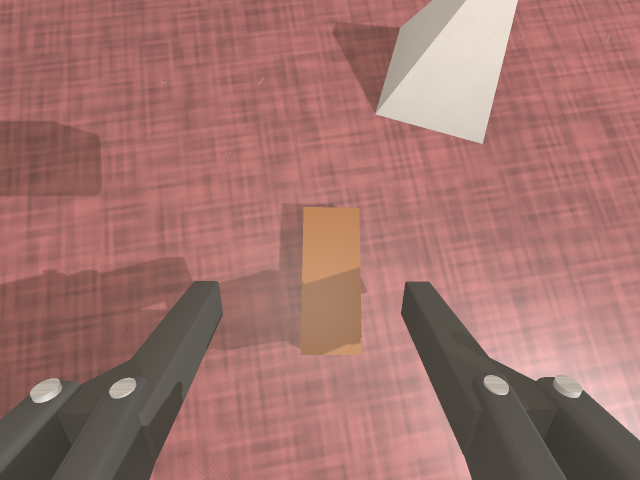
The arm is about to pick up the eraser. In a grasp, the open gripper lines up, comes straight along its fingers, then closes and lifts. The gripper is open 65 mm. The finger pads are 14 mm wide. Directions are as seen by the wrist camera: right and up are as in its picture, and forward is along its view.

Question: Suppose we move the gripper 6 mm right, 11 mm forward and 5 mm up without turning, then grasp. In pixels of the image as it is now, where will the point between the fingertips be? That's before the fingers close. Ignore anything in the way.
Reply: (328, 280)

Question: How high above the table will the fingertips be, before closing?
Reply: 15 mm

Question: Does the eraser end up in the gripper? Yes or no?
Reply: Yes

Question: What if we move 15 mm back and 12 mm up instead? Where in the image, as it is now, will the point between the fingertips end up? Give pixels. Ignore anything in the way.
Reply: (311, 268)
